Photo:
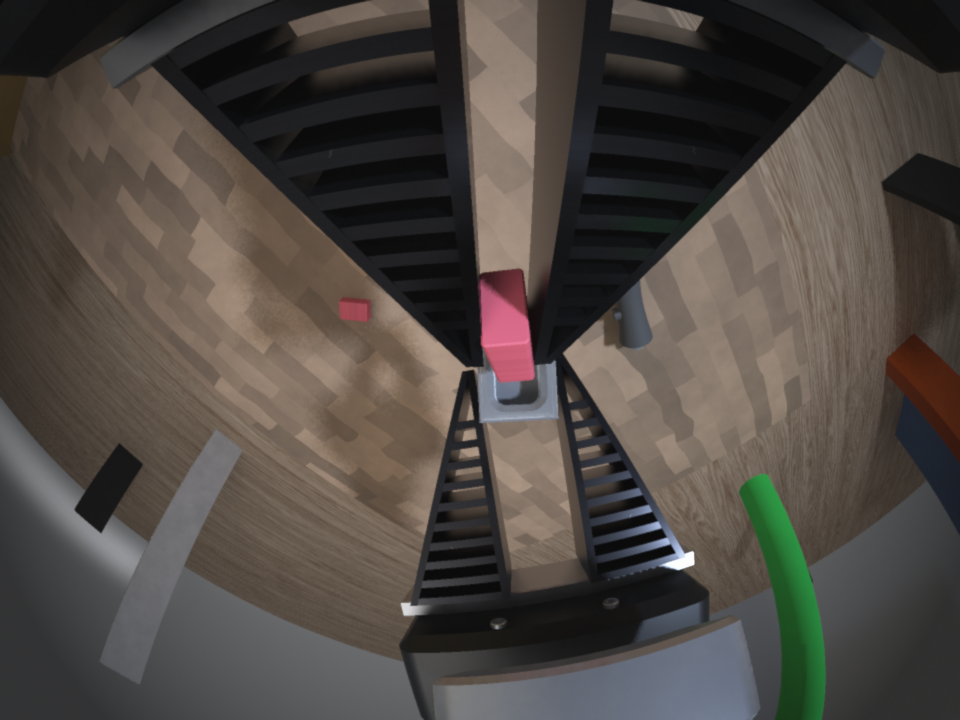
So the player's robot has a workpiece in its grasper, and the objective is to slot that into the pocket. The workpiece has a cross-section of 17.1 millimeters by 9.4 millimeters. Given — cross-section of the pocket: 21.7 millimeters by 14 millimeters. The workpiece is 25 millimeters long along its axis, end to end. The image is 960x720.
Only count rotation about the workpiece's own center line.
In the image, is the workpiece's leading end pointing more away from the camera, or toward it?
Away
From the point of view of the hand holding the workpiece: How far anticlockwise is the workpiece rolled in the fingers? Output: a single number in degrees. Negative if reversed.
0
